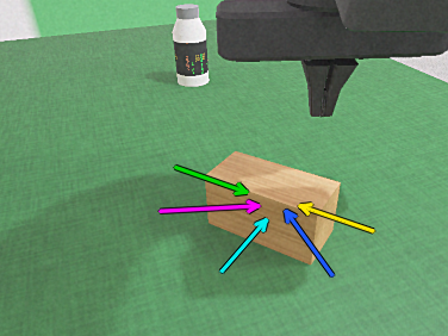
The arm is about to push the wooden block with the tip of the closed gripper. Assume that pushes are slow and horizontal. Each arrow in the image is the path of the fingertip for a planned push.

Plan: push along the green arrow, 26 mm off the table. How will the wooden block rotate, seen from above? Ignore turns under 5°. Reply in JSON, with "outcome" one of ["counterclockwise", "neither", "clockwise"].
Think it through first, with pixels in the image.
The push goes from [175, 167] to [246, 192].
In the image, it goes mostly right.
The center of mass is at [270, 204].
The push's line passes through the center of mass.
Pushing right, through the center of mass, slides it with almost no turn.
Answer: {"outcome": "neither"}
